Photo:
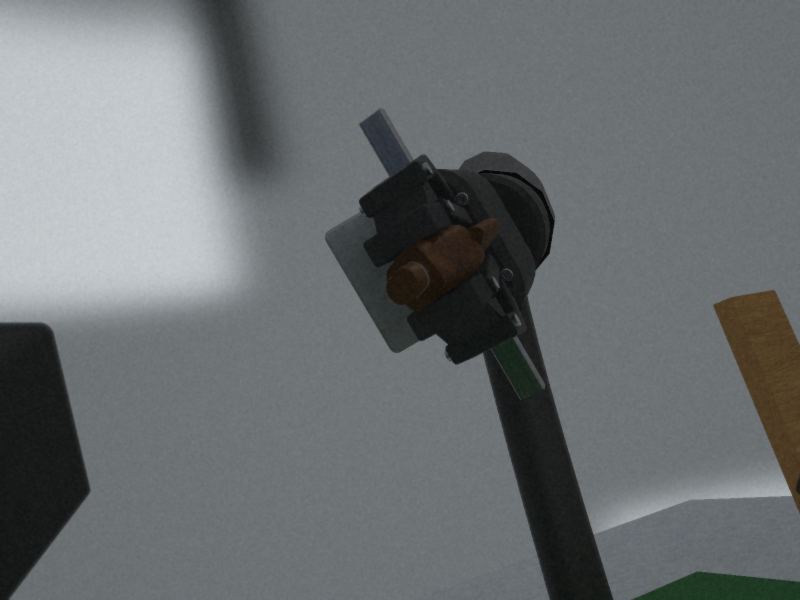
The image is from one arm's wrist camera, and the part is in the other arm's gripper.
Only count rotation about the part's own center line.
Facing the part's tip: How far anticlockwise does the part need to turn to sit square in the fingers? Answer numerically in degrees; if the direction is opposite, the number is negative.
-13

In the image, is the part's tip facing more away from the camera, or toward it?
toward
